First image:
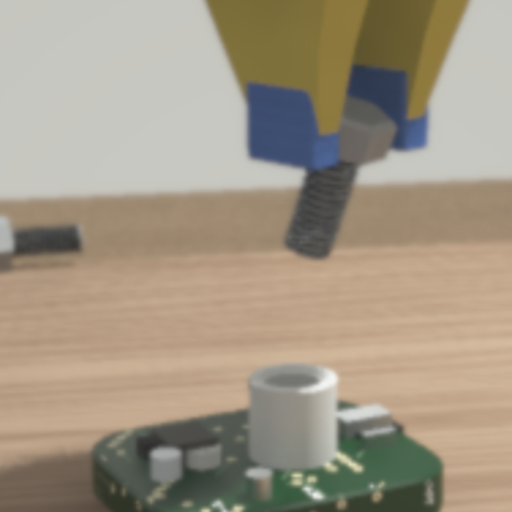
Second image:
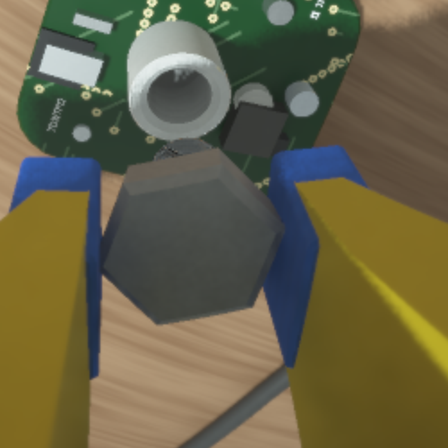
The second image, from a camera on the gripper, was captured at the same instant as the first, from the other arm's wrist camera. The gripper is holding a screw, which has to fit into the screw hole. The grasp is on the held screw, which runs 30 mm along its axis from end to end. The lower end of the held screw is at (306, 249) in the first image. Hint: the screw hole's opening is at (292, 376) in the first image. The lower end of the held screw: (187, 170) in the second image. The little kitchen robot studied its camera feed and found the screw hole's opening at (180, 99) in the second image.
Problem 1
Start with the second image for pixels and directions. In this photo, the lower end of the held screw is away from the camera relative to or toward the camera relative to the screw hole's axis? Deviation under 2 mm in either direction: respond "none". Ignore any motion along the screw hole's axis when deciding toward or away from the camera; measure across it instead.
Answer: Toward

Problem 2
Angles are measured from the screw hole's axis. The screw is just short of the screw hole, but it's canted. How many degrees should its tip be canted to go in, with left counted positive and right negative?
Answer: +2°

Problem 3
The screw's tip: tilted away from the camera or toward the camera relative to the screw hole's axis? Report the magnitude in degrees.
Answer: Away, 19°

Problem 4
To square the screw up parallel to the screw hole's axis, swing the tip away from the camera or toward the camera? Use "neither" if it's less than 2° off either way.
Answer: Toward
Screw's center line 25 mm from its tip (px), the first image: (344, 132)
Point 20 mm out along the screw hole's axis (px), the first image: (291, 280)
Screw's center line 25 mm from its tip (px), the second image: (188, 235)
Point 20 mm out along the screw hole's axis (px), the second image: (192, 160)
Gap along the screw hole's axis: 26.6 mm
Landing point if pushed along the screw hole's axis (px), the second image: (172, 86)
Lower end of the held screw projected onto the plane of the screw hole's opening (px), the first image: (307, 377)
